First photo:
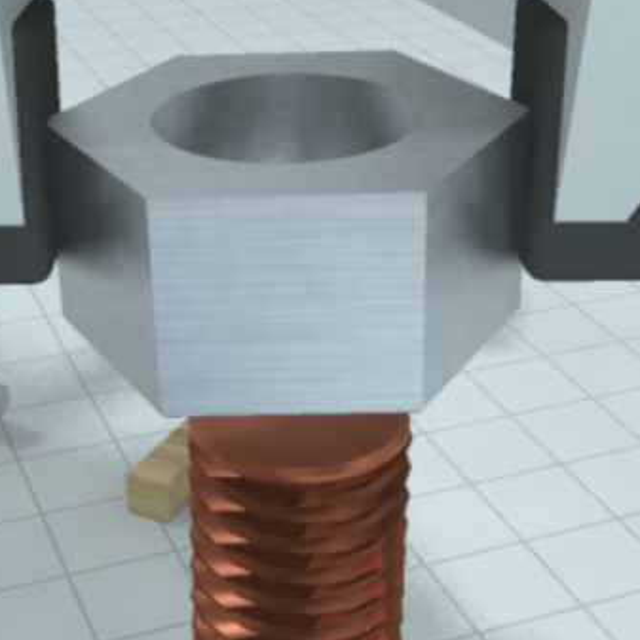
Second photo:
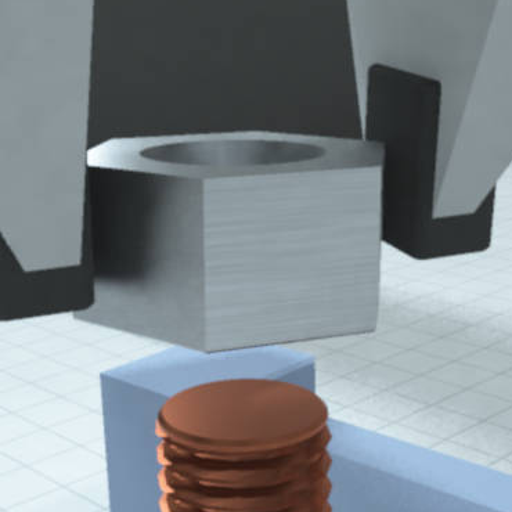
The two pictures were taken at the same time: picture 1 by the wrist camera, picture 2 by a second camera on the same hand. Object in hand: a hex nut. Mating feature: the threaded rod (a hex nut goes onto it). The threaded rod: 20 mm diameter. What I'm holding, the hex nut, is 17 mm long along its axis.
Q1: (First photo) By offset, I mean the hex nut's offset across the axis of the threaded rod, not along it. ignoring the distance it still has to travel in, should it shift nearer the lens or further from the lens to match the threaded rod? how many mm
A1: further from the lens, 3.7 mm

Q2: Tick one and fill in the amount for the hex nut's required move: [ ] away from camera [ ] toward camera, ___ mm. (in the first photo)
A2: Away from camera, 3.7 mm

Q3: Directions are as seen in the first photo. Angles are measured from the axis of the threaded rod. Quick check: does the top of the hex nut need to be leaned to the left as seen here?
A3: No.

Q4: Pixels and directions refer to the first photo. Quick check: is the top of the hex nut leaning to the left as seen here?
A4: Yes.
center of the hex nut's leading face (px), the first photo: (290, 314)
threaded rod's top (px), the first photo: (299, 410)
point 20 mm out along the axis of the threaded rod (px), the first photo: (302, 196)
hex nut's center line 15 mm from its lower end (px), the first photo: (286, 139)
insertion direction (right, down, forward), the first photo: [0.00, 0.89, 0.45]
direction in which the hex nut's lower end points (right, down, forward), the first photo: [0.03, 0.89, 0.45]
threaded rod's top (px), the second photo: (242, 407)
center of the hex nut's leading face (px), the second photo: (234, 302)
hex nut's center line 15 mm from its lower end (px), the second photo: (233, 169)
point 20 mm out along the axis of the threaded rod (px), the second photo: (236, 233)
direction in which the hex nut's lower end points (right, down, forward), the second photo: [0.01, 0.96, 0.27]
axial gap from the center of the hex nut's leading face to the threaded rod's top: 11.1 mm
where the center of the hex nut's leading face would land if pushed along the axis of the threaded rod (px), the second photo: (237, 395)
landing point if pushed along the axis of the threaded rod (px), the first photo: (289, 432)

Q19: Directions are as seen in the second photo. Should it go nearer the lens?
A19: Yes
